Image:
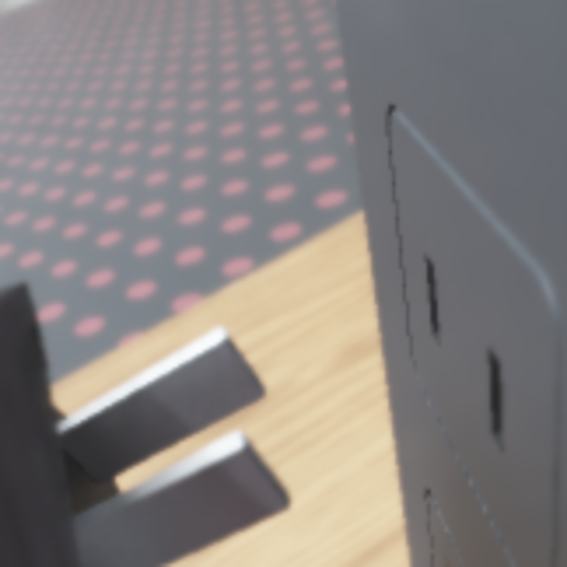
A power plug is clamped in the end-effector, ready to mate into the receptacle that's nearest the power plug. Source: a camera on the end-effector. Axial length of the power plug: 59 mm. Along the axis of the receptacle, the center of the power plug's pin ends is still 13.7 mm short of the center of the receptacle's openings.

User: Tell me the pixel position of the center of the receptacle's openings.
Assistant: (461, 346)
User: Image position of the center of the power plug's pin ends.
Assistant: (258, 410)
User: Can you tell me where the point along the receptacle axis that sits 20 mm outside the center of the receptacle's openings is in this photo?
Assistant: (168, 421)
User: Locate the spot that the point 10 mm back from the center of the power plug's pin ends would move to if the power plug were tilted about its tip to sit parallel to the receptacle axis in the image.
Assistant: (119, 445)
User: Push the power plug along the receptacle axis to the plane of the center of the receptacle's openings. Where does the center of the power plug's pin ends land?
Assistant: (466, 358)
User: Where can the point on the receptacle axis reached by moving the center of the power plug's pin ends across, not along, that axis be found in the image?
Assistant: (255, 399)
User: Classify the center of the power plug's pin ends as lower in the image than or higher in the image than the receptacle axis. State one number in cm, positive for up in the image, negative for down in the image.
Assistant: -0.08
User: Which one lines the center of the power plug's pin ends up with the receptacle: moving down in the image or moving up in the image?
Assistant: up
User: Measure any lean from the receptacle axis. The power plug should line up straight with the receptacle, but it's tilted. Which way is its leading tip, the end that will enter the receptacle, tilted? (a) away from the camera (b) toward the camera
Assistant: b
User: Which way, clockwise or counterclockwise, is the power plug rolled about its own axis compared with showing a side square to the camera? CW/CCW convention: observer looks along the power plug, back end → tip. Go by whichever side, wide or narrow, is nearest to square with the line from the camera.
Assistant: clockwise
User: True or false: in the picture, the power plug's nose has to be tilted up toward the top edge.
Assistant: False
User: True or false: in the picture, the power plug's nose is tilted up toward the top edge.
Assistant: True
